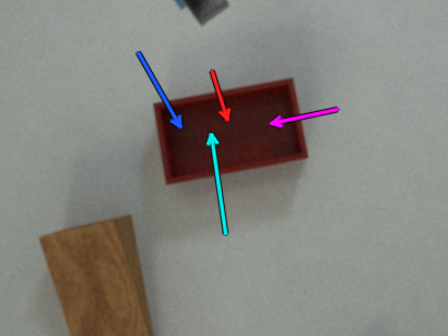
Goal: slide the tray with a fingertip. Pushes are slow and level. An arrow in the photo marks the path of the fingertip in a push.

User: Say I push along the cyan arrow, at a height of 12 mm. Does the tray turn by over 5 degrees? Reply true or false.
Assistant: true

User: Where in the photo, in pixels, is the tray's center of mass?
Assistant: (232, 132)

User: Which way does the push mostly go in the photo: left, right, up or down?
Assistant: up

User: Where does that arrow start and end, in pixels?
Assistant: From (225, 233) to (211, 134)
